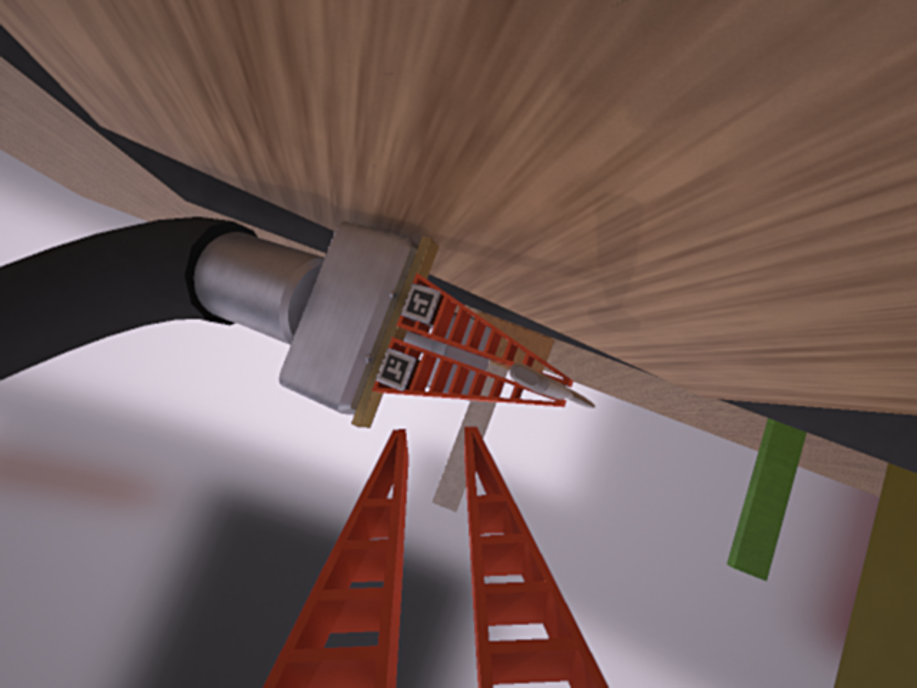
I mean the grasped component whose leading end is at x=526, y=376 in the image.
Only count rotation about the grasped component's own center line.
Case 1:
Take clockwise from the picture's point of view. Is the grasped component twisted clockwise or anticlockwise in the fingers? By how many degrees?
clockwise, 8.0°
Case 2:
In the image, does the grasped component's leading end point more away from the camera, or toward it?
toward
